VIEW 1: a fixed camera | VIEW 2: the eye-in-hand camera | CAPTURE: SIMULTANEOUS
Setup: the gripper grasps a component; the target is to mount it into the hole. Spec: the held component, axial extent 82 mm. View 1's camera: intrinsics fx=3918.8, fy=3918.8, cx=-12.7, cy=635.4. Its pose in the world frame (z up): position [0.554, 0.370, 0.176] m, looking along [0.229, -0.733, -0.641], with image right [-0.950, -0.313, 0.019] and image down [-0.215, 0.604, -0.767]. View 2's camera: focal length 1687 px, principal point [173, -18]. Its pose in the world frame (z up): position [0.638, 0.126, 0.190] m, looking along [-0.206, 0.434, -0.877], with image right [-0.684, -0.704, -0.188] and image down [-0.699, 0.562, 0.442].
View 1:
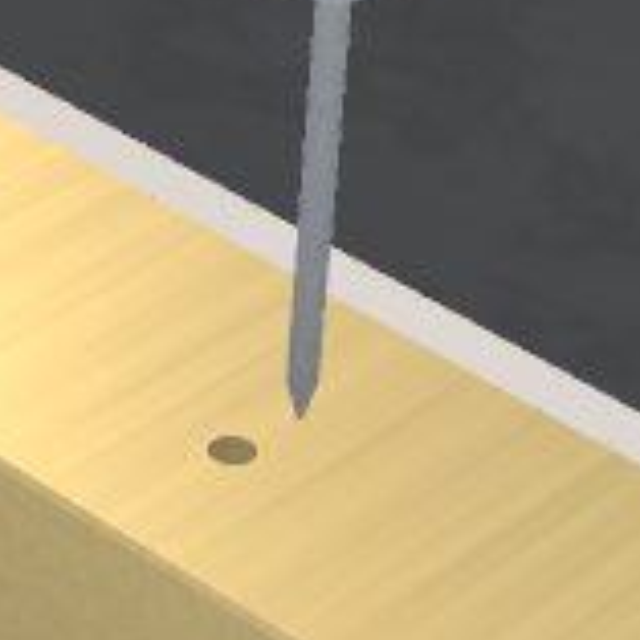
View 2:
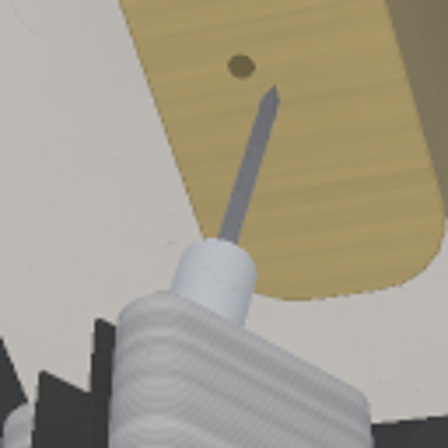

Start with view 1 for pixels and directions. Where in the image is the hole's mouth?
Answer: [232, 450]

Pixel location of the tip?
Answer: [299, 419]

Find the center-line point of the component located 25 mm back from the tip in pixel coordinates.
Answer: [330, 40]

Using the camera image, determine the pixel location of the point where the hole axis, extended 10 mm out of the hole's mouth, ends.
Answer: [243, 303]

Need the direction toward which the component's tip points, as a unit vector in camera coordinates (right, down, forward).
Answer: [-0.01, 0.74, 0.67]

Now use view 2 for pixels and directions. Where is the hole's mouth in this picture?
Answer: [241, 66]

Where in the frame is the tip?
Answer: [275, 86]

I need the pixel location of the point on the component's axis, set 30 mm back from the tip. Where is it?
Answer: [217, 271]

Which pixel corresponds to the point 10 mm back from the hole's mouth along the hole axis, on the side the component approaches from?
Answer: [225, 117]

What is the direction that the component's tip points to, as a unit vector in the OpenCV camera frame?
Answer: [0.21, -0.47, 0.86]

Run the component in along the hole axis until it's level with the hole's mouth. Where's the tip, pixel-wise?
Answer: [277, 78]

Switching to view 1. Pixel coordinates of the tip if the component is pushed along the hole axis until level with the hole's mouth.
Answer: [297, 442]

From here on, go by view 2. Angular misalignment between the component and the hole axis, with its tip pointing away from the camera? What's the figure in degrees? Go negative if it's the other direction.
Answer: -2

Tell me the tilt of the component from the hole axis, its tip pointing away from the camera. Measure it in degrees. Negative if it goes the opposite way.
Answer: -2

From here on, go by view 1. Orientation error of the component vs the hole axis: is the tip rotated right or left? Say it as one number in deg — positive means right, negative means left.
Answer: 0

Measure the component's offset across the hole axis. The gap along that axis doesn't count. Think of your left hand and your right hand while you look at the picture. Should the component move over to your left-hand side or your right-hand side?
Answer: It should move over to the left-hand side.

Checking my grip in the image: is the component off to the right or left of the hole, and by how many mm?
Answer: Right, 3.6 mm
